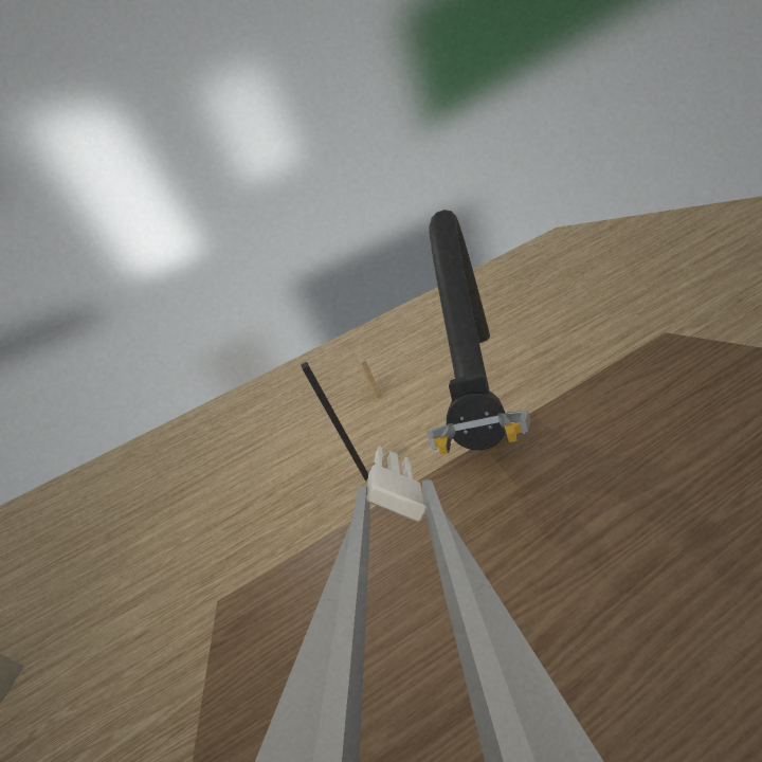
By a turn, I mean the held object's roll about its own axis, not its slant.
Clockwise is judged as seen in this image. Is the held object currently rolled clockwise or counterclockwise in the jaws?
Clockwise
